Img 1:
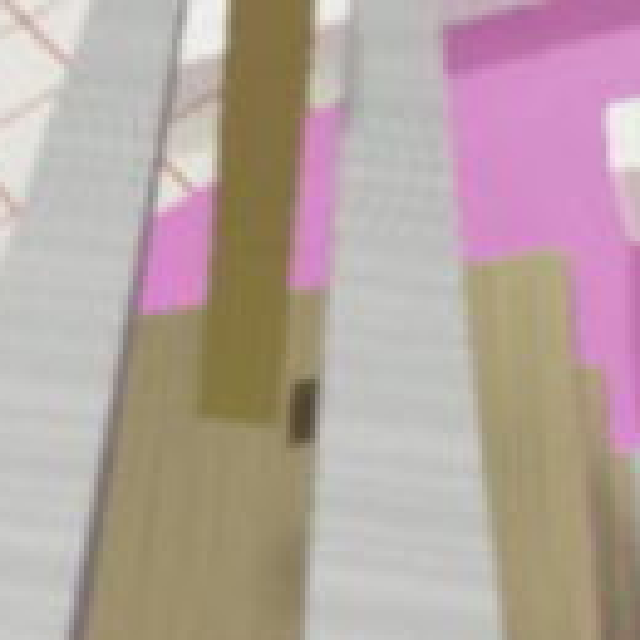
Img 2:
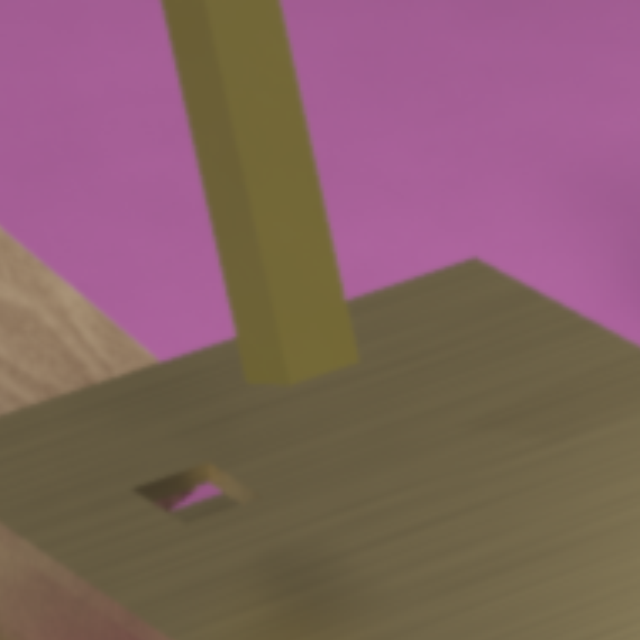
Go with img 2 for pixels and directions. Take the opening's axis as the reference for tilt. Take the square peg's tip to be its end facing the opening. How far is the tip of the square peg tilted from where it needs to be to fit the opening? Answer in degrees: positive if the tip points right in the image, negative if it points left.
+12°
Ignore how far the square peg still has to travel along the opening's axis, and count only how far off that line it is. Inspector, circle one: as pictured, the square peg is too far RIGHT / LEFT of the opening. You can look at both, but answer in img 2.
Right
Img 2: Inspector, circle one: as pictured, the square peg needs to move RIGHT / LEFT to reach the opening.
Left
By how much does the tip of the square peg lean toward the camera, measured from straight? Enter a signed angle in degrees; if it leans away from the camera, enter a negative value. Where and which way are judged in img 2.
16°
